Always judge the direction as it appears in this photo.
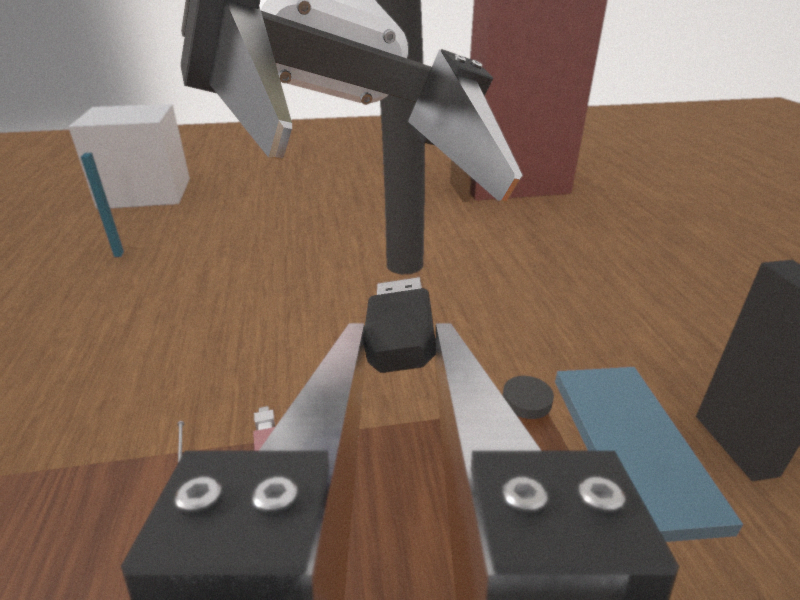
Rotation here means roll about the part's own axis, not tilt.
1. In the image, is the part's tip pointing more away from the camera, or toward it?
away
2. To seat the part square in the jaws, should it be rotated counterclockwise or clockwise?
clockwise
